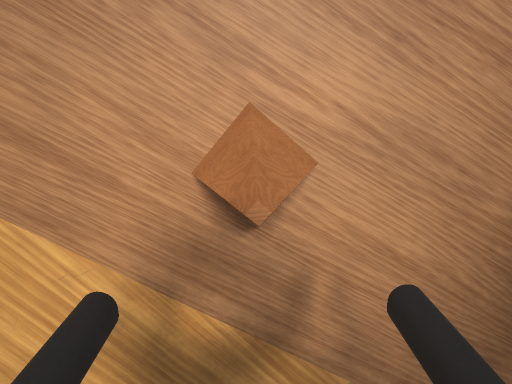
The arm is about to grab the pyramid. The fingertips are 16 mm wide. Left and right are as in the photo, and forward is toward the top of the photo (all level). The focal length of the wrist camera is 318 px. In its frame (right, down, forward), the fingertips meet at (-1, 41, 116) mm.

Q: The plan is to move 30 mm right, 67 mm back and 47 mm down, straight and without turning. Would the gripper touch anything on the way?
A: No.

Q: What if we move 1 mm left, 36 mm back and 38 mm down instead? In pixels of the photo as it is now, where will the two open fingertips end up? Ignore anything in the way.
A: (155, 322) and (346, 317)
